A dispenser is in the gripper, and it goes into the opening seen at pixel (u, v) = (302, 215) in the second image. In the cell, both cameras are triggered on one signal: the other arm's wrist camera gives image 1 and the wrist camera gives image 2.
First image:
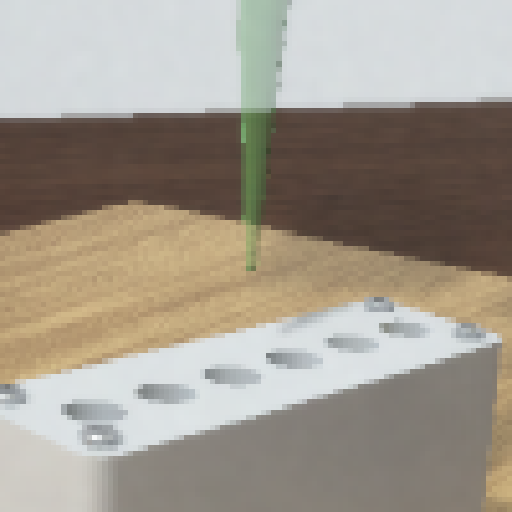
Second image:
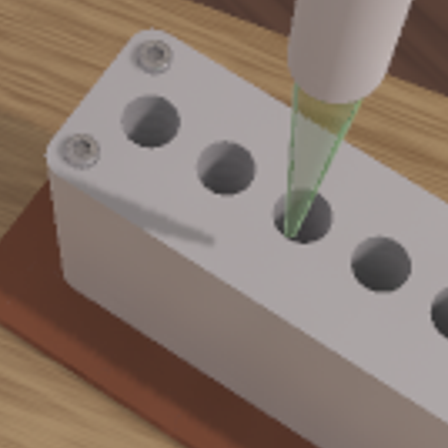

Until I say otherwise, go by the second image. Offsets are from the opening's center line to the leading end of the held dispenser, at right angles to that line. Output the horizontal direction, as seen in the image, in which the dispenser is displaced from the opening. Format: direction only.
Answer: left
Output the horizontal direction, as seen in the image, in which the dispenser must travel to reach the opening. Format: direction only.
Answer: right
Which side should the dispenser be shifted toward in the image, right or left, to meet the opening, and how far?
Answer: Right, 1.0 mm
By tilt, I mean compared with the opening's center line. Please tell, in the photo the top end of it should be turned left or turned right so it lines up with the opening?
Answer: right
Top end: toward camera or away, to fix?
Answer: away
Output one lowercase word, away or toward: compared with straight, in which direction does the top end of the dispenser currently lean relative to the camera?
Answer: toward
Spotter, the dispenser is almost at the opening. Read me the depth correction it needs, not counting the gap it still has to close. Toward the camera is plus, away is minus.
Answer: -10.0 mm
